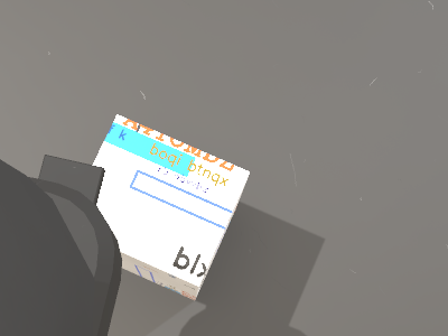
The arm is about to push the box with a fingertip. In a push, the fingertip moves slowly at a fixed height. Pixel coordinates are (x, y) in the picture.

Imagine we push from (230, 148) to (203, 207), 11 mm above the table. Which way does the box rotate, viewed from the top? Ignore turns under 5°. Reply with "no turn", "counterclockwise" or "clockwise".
clockwise
